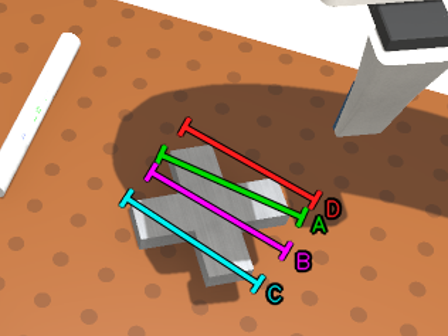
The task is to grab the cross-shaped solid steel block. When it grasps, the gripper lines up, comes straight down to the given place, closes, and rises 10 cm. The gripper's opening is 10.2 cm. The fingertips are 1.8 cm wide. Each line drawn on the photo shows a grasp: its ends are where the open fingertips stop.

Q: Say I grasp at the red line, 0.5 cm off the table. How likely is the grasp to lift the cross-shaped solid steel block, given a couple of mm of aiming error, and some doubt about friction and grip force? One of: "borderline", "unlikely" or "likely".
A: unlikely
